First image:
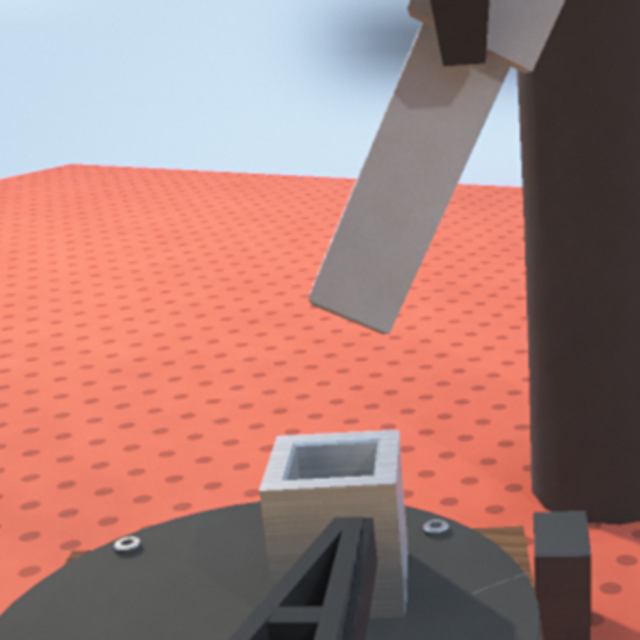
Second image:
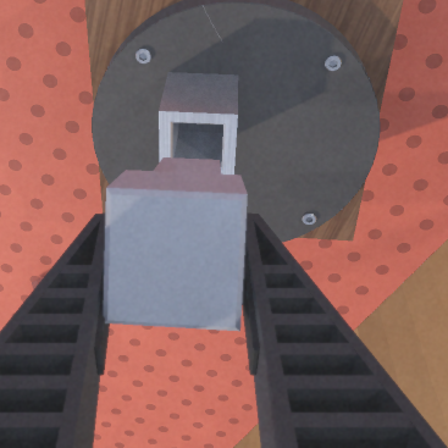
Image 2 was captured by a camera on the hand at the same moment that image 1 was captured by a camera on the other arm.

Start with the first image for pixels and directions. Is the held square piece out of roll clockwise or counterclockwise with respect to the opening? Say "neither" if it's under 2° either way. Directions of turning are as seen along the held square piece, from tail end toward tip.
neither
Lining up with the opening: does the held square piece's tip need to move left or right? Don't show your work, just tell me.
Left
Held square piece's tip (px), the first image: (350, 308)
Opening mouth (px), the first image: (333, 458)
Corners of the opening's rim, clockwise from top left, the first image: (295, 443), (377, 439), (373, 474), (285, 479)
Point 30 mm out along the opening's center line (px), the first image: (320, 328)
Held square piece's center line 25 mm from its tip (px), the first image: (397, 200)
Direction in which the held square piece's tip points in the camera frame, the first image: [-0.43, 0.84, 0.34]
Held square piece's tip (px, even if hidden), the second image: (190, 185)
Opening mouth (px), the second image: (197, 146)
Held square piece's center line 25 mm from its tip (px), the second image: (187, 200)
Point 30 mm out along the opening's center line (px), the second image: (191, 194)
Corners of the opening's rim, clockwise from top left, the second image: (172, 123), (223, 125), (221, 168), (172, 166)
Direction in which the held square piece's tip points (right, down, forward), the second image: [0.06, -0.10, 0.99]
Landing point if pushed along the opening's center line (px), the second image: (197, 131)
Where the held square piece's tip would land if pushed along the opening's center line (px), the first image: (362, 456)
